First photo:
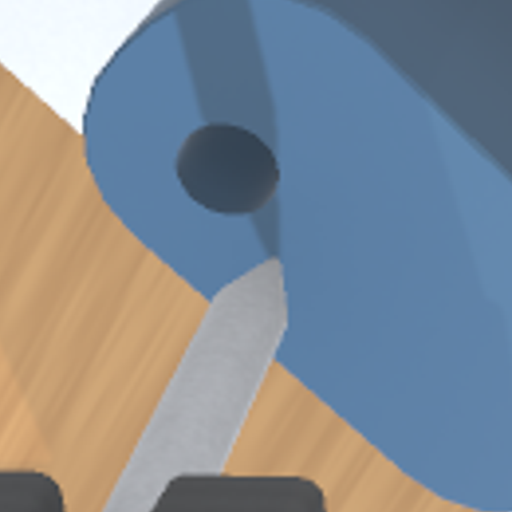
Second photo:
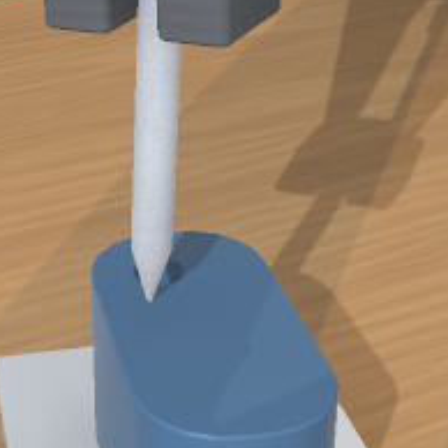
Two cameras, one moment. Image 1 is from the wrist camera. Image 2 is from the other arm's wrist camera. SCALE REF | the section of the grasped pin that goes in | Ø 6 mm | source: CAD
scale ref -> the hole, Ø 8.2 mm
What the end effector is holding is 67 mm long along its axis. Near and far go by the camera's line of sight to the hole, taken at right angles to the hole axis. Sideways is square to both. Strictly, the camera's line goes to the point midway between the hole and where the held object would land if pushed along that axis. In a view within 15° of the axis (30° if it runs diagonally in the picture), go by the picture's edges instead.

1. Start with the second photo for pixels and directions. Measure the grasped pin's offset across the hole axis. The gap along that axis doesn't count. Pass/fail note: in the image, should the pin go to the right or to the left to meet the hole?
To the right
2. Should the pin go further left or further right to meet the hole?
right
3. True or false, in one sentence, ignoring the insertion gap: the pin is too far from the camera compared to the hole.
False, it is not too far from the camera.
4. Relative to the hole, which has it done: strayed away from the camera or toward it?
toward
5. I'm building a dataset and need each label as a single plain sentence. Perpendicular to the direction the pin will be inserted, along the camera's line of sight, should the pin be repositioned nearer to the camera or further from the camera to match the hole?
It should be repositioned further from the camera.
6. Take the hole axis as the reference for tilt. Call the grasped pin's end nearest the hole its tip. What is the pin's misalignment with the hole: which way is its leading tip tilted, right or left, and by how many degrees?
Left, 2.1 degrees
